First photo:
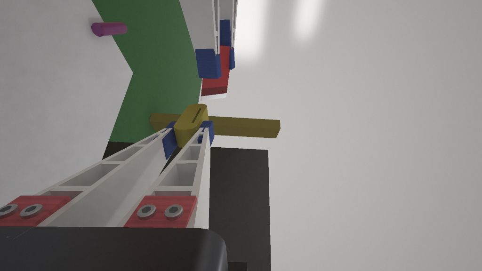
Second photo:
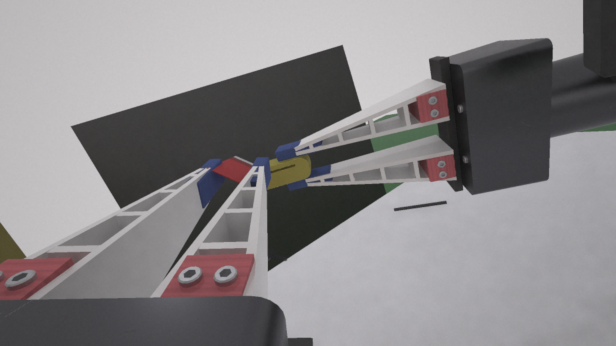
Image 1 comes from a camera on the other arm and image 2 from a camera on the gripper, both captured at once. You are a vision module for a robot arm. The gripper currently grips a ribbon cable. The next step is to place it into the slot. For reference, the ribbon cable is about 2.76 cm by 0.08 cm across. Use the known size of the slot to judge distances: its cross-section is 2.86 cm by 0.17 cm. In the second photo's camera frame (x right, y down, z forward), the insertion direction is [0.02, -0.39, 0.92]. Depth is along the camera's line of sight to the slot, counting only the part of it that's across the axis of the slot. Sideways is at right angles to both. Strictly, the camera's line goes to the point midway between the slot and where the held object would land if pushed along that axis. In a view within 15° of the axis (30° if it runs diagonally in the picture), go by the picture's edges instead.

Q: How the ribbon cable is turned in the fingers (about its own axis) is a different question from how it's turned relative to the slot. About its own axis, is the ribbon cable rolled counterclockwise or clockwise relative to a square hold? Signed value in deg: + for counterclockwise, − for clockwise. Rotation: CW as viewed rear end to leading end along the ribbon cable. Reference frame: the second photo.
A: -25
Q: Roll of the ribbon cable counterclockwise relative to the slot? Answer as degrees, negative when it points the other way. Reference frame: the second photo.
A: -39
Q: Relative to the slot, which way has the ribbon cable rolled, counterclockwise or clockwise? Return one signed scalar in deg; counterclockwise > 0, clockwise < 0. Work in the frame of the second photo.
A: -39
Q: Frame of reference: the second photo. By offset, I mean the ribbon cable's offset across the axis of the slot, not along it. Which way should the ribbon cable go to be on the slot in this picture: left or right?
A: right
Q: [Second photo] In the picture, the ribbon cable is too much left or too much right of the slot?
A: Too much left
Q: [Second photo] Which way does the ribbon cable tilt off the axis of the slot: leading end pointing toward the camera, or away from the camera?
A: Away
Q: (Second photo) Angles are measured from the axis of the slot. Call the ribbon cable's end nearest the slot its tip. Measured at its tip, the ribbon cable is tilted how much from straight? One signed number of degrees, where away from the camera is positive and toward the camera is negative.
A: +6°
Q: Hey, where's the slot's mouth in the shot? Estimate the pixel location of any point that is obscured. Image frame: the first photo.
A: [196, 114]
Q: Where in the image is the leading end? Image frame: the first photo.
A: [214, 99]
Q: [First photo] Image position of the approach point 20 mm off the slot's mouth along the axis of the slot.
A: [192, 90]
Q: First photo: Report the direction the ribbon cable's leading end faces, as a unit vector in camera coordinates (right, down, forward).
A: [-0.16, 0.88, 0.44]
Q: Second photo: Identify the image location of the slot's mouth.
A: [277, 170]
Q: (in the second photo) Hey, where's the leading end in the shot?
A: [253, 164]
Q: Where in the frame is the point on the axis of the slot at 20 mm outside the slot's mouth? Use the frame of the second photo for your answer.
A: [273, 181]
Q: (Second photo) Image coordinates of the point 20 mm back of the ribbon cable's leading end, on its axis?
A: [242, 169]
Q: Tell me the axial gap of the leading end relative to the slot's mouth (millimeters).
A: 8.3
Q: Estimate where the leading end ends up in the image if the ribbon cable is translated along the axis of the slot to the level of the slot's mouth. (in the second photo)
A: [255, 160]
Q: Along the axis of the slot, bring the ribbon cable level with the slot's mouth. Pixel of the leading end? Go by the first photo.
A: [215, 108]
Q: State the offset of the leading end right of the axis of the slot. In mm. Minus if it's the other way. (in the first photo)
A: 15.5
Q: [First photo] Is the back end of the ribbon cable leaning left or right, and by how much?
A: Right, 12°
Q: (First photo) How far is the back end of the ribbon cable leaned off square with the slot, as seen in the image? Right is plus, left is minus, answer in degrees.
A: 12°
